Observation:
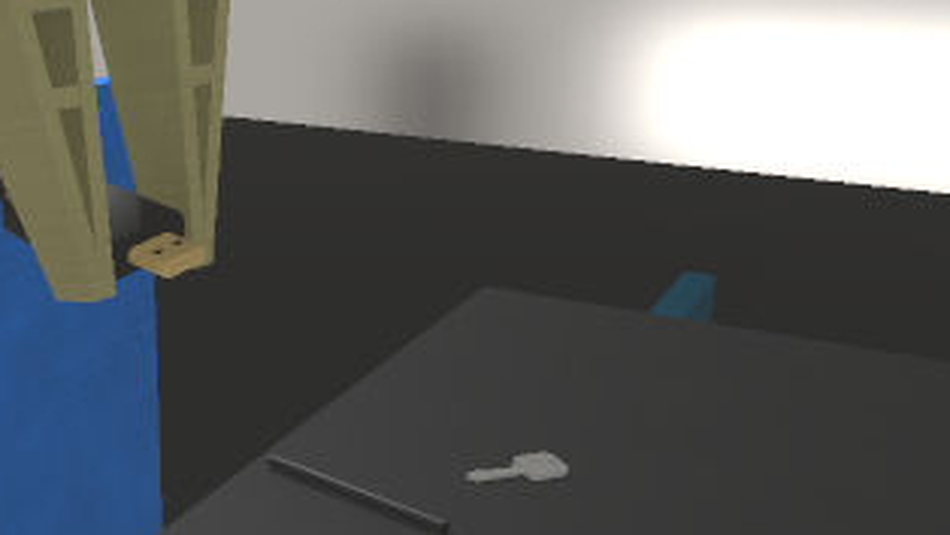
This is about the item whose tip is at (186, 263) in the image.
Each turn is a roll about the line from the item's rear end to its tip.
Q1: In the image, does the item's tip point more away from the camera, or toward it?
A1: Toward
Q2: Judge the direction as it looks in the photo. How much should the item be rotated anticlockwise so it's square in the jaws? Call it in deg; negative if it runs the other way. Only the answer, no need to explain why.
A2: -7
